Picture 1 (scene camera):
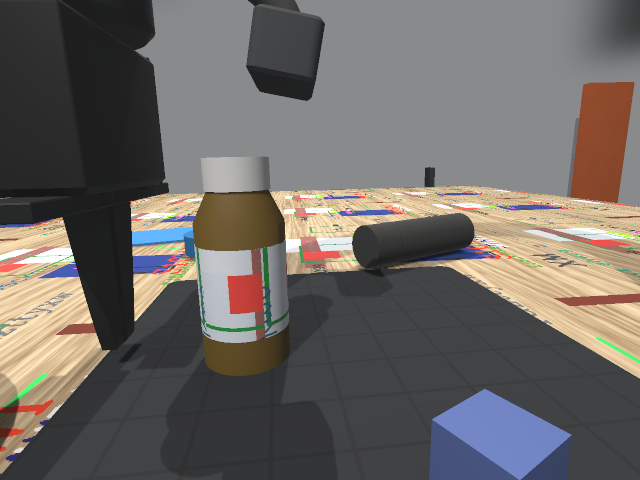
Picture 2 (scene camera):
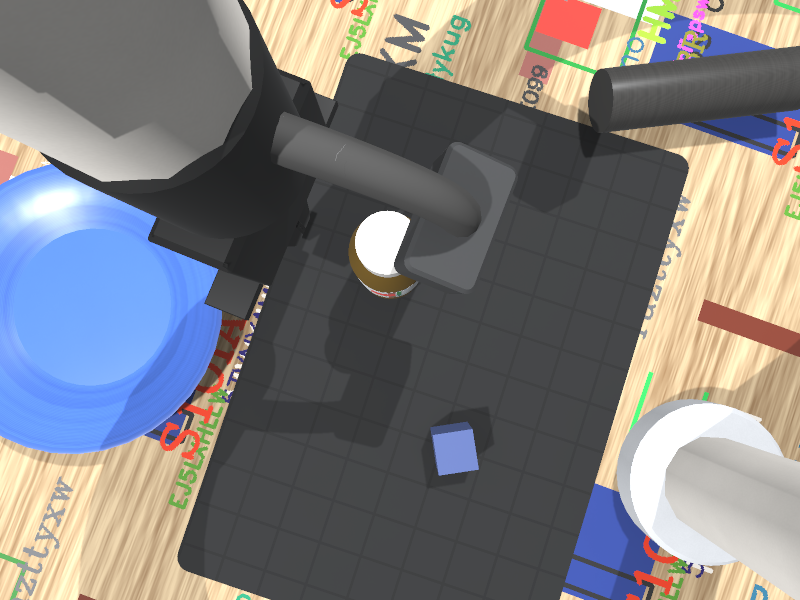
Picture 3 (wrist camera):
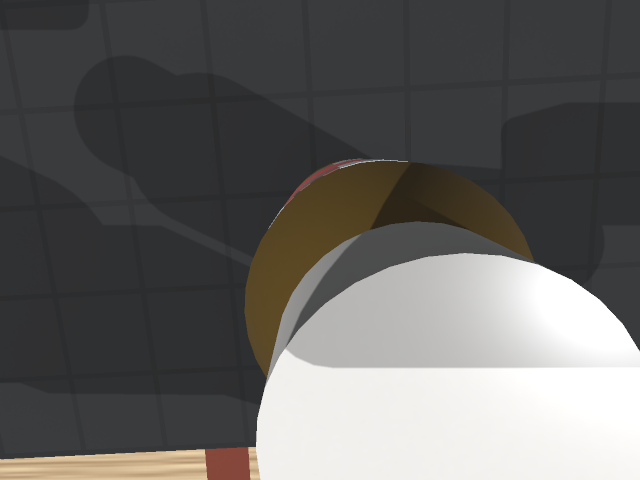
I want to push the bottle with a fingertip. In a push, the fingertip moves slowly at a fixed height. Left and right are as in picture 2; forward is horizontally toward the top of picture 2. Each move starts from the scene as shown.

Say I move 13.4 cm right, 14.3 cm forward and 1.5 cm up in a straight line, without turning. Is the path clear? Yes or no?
Yes

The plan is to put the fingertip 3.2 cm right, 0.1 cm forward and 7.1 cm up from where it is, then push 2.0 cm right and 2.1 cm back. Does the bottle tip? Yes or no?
Yes

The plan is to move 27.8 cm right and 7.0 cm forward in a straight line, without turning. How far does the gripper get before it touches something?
About 3.6 cm
